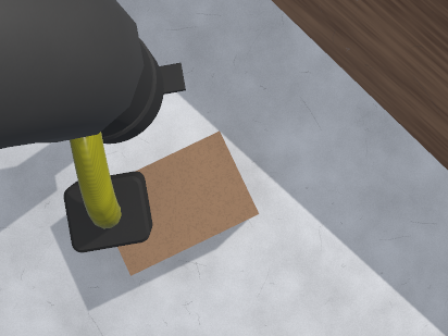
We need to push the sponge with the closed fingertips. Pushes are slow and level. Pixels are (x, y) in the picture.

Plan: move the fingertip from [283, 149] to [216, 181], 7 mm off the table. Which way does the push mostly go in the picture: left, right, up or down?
left

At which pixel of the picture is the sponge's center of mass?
[176, 201]

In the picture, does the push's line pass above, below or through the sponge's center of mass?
Through it

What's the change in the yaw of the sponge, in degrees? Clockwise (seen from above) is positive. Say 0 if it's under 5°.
0
